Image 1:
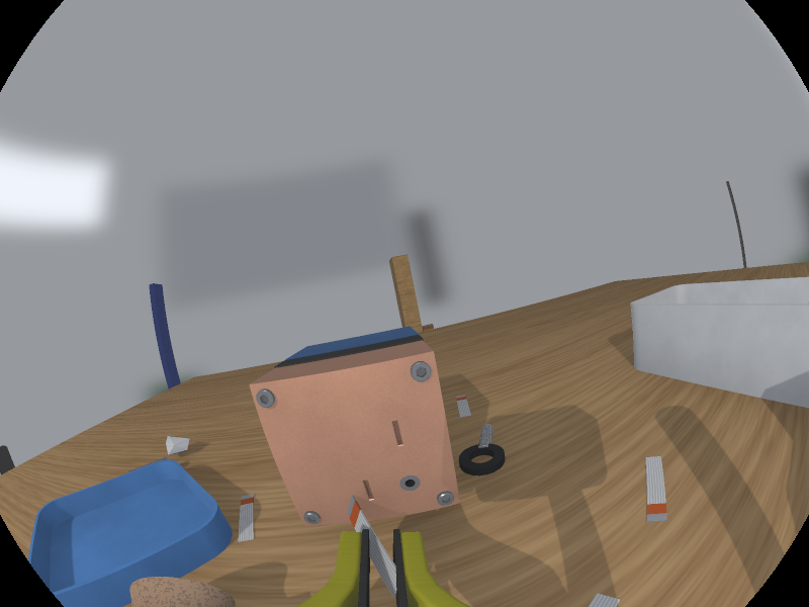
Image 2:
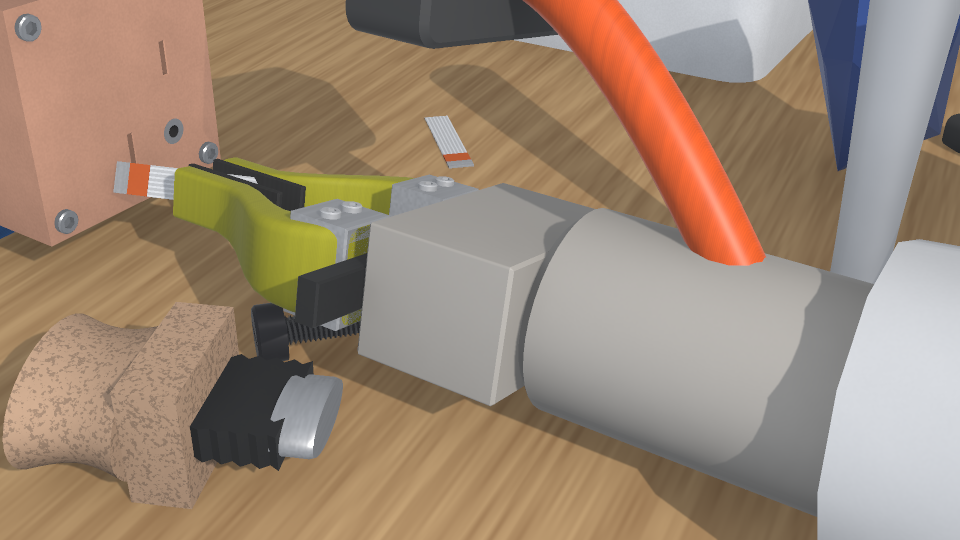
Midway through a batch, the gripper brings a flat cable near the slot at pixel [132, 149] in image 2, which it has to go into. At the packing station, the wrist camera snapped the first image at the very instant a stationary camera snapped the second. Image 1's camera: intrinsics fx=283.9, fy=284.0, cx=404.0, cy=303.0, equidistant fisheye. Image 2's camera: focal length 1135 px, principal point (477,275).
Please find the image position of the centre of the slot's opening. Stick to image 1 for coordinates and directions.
(368,490)
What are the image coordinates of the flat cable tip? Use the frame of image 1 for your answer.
(350,504)
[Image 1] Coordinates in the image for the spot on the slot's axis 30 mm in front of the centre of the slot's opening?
(365,547)
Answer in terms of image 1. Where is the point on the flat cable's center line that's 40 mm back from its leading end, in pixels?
(391,576)
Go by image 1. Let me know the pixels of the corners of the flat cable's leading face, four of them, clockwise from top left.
(351,495), (353,495), (348,512), (346,512)
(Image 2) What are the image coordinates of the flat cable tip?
(115,176)
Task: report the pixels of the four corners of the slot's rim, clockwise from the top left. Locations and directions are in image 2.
(127,135), (132,133), (137,164), (132,166)
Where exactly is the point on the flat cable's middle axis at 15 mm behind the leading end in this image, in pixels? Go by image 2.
(165,182)
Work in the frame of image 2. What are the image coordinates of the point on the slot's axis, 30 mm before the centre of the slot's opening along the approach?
(209,175)
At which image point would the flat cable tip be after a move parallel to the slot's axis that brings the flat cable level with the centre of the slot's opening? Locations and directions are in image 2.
(112,175)
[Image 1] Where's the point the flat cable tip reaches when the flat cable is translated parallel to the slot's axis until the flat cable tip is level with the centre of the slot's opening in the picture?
(350,501)
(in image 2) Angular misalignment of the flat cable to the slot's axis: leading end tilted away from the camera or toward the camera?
Toward
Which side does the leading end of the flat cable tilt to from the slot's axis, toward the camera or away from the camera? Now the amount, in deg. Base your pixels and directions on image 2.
Toward, 18°
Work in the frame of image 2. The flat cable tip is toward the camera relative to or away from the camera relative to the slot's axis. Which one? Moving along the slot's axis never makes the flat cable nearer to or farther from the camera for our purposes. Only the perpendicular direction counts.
Toward
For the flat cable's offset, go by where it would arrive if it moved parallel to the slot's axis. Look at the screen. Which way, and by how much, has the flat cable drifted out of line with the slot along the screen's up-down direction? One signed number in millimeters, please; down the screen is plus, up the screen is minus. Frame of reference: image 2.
+8.7 mm
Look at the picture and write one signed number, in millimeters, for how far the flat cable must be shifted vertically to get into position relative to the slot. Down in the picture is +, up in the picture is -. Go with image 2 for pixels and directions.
-8.7 mm
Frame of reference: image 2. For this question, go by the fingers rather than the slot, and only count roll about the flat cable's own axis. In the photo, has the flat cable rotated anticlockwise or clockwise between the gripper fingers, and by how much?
It has rotated 17° clockwise between the fingers.
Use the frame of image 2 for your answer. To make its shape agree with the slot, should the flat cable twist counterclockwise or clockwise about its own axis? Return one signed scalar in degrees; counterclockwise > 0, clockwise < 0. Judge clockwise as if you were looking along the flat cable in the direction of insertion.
30
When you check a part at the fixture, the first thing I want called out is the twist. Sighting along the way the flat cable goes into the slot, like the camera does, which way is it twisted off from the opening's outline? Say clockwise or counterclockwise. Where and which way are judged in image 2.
clockwise
